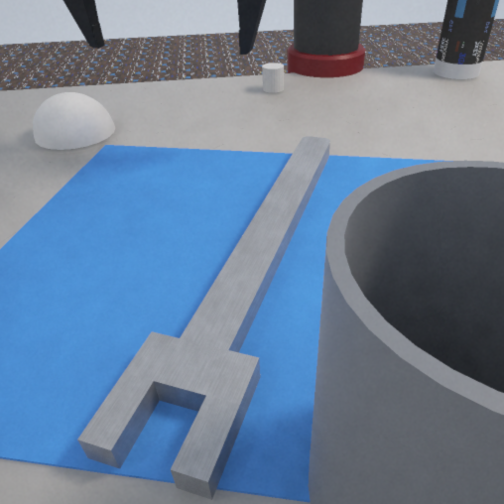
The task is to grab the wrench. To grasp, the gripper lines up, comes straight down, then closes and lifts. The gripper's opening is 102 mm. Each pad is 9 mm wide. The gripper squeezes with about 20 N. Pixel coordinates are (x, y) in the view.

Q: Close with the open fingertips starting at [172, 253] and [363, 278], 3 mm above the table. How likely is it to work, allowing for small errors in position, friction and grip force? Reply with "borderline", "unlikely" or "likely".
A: likely
